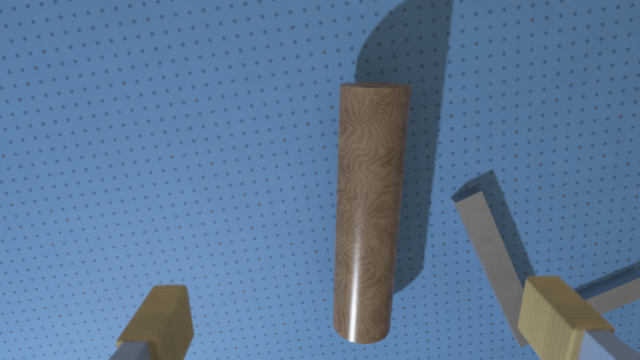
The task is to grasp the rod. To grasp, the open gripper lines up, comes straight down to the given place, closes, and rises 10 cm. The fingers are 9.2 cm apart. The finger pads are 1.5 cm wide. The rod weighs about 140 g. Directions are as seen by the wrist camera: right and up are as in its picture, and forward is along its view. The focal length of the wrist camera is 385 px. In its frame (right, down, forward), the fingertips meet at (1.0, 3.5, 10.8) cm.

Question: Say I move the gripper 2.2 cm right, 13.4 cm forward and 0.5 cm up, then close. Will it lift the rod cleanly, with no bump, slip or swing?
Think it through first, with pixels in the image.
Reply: Open fingertips: (298, 230) and (445, 226)
Their height above the table: 3.5 cm
Way in: clear.
The fingers overlap it by 0.7 cm from their tips.
They meet a corner or a slope.
That's too steep for friction to hold.
Answer: No.

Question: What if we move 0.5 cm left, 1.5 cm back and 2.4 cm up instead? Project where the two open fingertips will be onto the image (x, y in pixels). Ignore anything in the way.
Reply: (151, 232) and (533, 223)
